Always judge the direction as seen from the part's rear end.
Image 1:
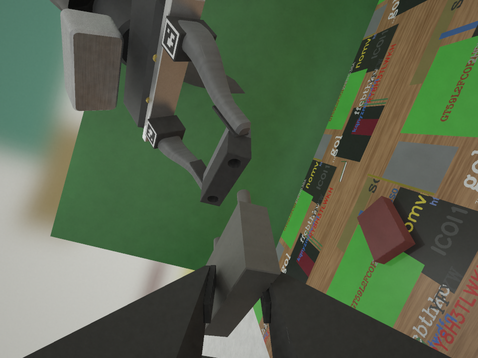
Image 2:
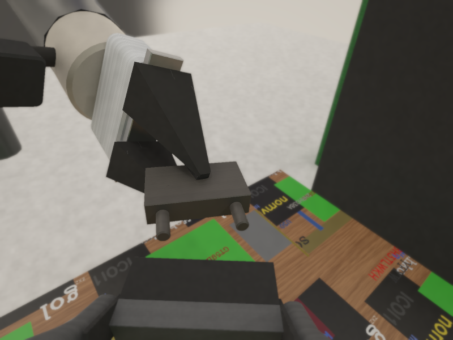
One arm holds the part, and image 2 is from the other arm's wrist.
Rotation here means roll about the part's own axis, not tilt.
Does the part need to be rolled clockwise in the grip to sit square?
No

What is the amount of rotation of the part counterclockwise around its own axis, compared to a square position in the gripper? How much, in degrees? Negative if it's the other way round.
-21.0
